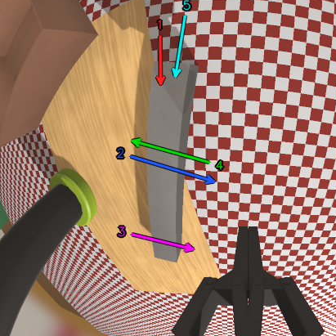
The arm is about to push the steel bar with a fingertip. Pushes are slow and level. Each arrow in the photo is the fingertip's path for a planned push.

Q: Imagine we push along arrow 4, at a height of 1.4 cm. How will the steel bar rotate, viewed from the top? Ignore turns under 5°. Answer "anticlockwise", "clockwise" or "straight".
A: anticlockwise
